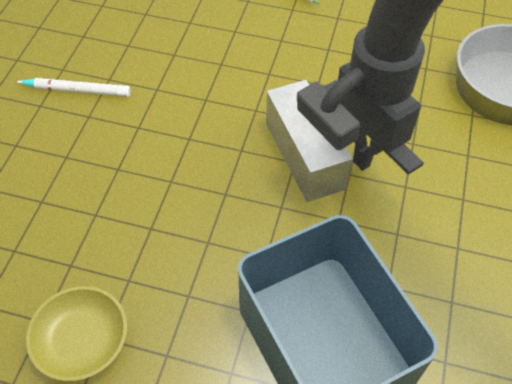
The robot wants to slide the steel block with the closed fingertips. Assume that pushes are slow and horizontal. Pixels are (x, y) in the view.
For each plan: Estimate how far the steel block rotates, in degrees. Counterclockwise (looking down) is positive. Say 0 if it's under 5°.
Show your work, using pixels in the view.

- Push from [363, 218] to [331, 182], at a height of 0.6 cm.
Center of mass: [306, 140]
The line of the push goes through the center of mass.
That leaves almost no lever to turn it.
Answer: 0
